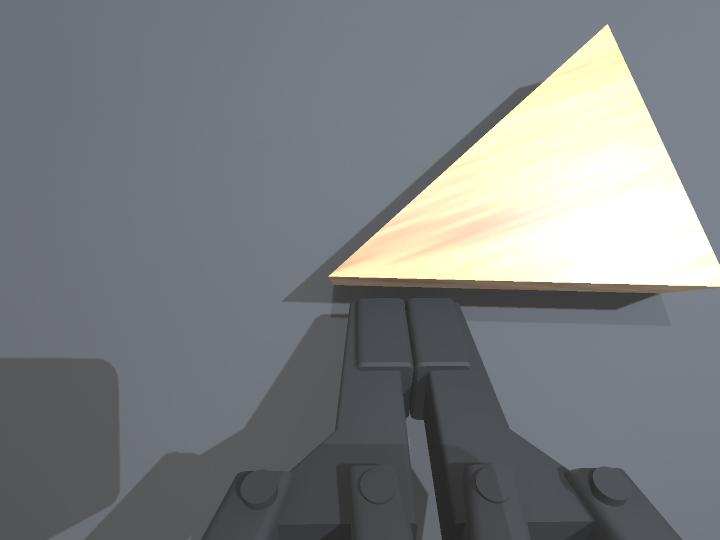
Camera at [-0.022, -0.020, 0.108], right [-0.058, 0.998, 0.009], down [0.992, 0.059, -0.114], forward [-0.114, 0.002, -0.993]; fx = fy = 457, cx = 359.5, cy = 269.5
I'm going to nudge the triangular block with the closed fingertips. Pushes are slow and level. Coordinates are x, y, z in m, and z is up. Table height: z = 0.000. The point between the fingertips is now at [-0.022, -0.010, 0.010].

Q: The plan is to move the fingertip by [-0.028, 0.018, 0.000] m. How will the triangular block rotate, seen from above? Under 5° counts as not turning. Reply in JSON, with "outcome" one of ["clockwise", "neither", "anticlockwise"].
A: {"outcome": "clockwise"}

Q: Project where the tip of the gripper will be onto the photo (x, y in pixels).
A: [492, 202]

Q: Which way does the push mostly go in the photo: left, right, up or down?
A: up

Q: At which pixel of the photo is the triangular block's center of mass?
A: [536, 204]

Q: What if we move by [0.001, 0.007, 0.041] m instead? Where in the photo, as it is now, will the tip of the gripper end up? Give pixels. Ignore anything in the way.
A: [495, 339]
